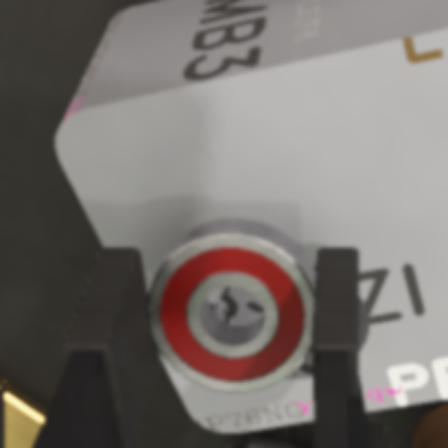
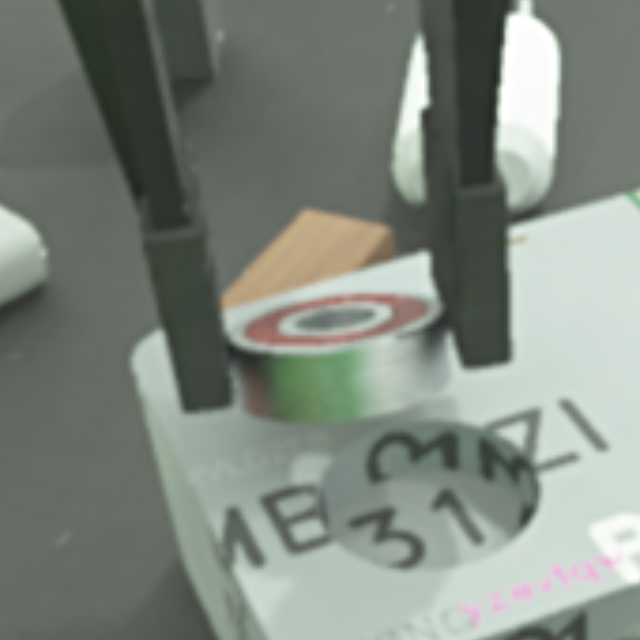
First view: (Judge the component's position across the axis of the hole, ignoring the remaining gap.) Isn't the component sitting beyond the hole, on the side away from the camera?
No
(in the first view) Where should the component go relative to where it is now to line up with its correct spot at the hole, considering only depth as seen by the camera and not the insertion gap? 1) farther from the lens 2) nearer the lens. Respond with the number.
1
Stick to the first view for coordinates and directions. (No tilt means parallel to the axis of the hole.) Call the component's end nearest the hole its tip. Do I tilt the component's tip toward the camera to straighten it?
Yes.
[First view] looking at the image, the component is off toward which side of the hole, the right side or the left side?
the left side
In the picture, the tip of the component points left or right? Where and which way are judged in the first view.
right
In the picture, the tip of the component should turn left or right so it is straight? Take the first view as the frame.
left
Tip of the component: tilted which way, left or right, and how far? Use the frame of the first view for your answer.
3° to the right
